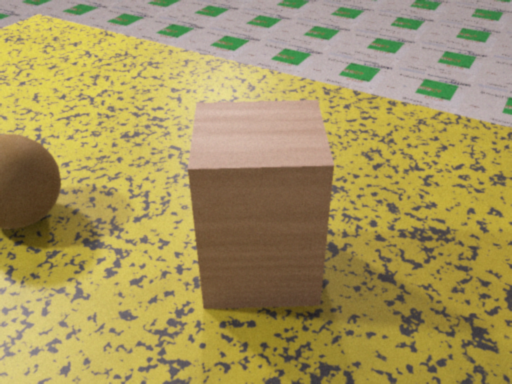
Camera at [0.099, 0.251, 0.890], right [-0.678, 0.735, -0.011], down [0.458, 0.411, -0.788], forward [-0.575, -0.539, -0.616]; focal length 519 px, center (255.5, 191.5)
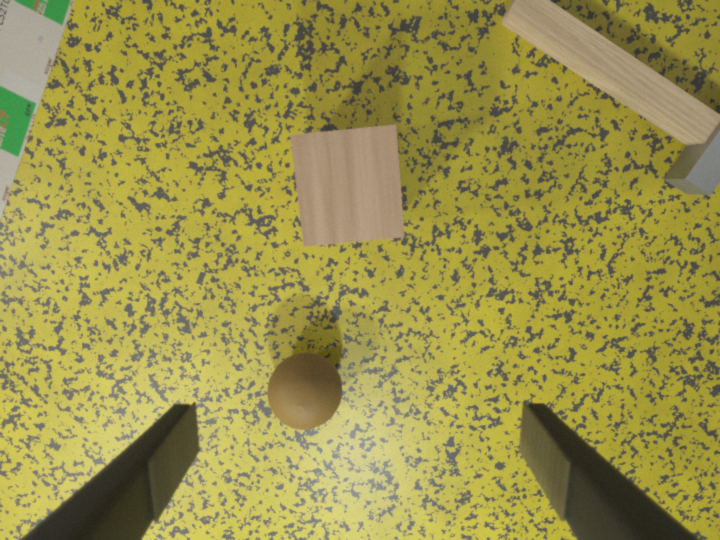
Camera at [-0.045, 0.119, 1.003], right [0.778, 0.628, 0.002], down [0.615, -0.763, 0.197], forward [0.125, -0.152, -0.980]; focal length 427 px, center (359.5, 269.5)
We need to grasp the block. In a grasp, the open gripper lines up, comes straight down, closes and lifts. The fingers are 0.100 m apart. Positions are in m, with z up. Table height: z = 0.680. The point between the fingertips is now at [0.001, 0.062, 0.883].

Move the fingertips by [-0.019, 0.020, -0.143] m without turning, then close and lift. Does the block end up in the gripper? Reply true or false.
false

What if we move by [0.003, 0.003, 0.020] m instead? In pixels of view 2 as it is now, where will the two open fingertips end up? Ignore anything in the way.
[186, 465] and [564, 465]

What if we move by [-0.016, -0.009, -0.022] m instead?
[170, 384] and [448, 383]

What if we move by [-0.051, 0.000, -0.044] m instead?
[133, 291] and [385, 291]

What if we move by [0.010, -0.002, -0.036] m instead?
[249, 392] and [500, 392]

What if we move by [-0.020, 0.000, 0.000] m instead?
[144, 389] and [473, 389]

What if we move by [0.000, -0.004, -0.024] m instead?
[215, 398] and [487, 398]

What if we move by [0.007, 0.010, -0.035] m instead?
[260, 368] and [518, 368]

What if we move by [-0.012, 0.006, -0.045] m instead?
[222, 338] and [468, 338]
